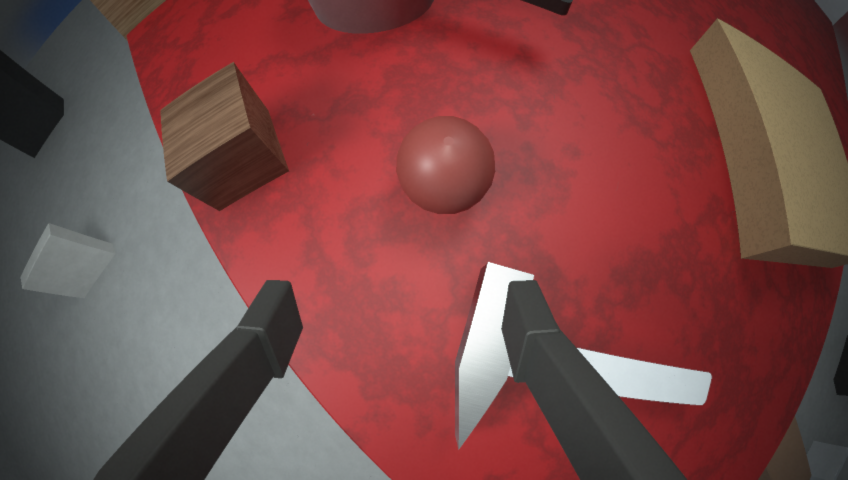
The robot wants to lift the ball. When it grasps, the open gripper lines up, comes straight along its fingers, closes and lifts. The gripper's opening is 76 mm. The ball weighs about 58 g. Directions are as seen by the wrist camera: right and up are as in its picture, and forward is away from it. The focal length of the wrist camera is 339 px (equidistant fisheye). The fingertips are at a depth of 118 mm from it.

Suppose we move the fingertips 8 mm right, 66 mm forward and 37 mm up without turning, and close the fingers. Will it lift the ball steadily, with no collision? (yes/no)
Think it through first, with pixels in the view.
Open fingertips: (353, 217) and (491, 216)
Their height above the table: 29 mm
Way in: clear.
The fingers overlap it by 4 mm from their tips.
They only catch its edge, so the first finger pushes it aside.
Answer: no
